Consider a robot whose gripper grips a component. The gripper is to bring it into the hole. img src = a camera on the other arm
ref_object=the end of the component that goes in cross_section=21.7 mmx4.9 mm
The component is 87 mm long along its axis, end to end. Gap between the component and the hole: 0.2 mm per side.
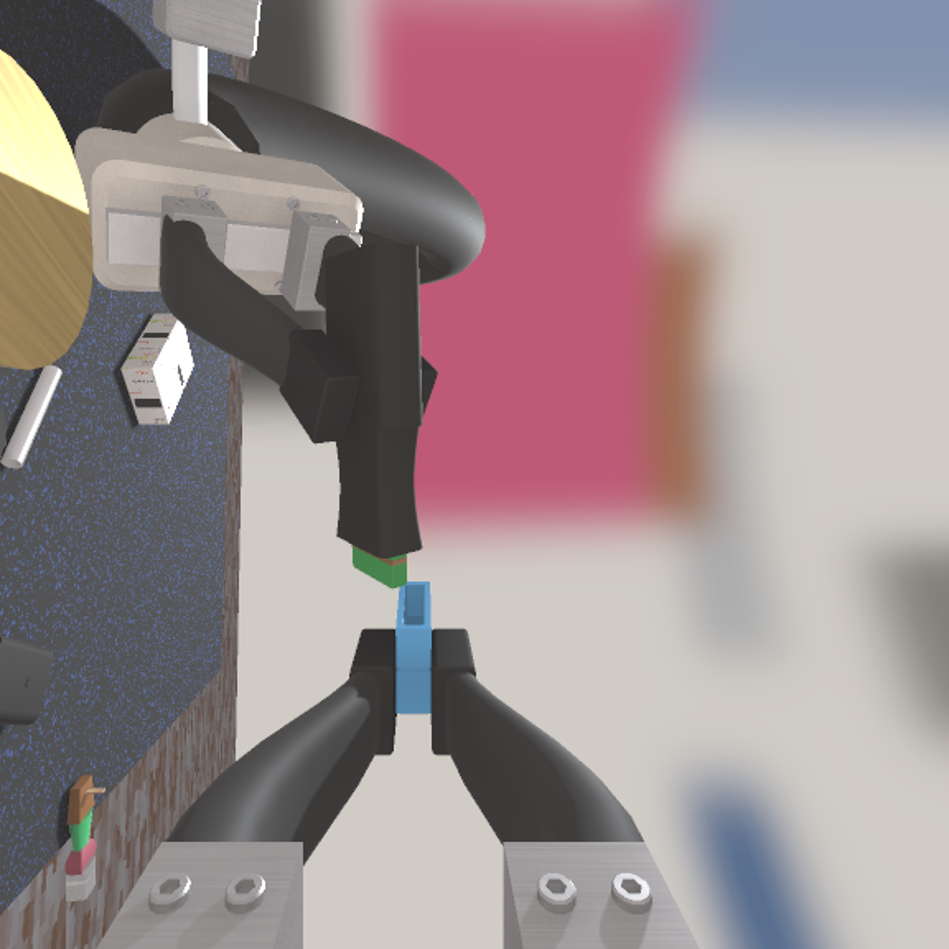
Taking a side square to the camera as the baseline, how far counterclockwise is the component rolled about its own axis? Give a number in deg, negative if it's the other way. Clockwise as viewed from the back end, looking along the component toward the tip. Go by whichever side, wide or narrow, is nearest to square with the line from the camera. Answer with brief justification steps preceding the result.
Across its tip, its midline runs from [371, 577] to [386, 573]
Square to the camera, that would run from [370, 575] to [387, 574]
So it's rolled about 31° counterclockwise
Final answer: 31
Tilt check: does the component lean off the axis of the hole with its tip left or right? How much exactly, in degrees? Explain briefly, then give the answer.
Tip at [378, 575]
50 mm back along its center line: [373, 394]
If it were straight, that would be at [376, 396]
The difference has a component of 4.0 px left
At about 3.78 px/mm, that's 4.0 / 3.78 = 1.1 mm
Its back end leans asin(1.1 / 50) = 1° that way, so its tip points right
Final answer: Right, 1°
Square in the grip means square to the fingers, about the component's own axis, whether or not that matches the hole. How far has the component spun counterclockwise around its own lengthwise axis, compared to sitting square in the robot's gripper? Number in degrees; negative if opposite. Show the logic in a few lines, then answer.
Across its tip, its midline runs from [371, 577] to [386, 573]
Square in the fingers, that would run from [371, 577] to [386, 573]
So it's rolled about 0°
Final answer: 0
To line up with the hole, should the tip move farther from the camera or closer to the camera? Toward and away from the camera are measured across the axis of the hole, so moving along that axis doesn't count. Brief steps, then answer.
Tip at [378, 575], hole at [414, 603]
Gap along the axis ≈ 5.2 mm
Pushed straight in, it lands at [379, 593]
Its miss has a component of 11.1 px farther from the camera
Scale that way ≈ 1.74 px/mm
Offset = 11.1 / 1.74 = 6.4 mm
Final answer: Closer
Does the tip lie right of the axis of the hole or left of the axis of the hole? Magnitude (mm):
Left, 9.6 mm
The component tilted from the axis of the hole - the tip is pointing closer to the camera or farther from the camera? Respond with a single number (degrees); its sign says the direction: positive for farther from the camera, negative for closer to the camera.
-4
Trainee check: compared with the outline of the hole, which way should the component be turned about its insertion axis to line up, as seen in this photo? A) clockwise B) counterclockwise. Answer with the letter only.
A
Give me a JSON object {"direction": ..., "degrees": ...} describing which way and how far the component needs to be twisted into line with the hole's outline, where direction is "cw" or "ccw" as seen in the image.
{"direction": "cw", "degrees": 36}
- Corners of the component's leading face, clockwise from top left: [353, 566], [367, 563], [406, 584], [392, 589]
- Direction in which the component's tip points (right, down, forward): [0.02, 0.99, 0.10]
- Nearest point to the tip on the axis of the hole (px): [414, 585]
